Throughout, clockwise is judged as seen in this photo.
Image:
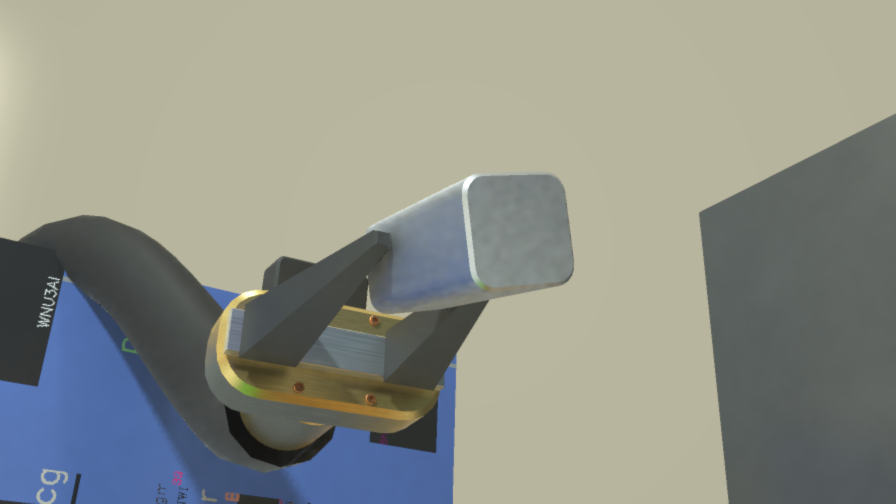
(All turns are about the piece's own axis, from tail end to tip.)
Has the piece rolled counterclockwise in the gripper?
Yes
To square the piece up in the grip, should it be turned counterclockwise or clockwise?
Clockwise
